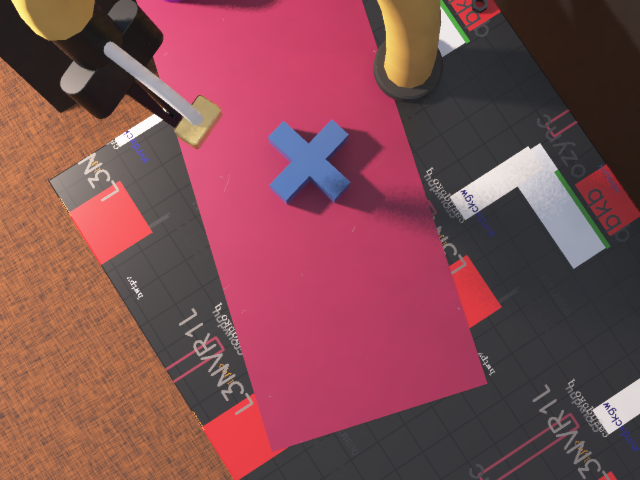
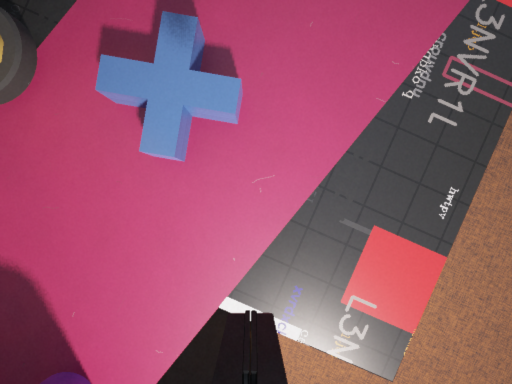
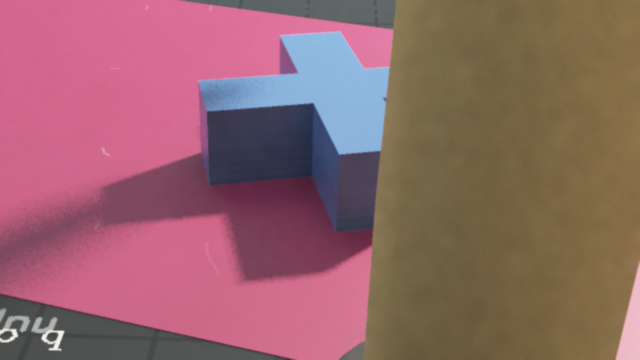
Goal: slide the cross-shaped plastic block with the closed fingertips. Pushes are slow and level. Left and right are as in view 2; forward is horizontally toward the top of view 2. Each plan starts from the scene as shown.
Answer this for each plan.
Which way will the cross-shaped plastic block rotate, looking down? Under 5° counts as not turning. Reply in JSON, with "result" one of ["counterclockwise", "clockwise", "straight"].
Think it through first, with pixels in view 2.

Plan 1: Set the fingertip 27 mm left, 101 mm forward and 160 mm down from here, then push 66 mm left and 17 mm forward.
Center of mass: (174, 91)
Path: (222, 128) to (148, 109)
Looking along the push, its line passes 19 mm left of the center of mass.
Pushing on the left turns it clockwise.
Answer: {"result": "clockwise"}

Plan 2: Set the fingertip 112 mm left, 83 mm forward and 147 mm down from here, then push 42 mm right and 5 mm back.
Center of mass: (174, 91)
Path: (121, 145) to (170, 151)
Looking along the push, its line passes 53 mm right of the center of mass.
Pushing on the right turns it counterclockwise.
Answer: {"result": "counterclockwise"}
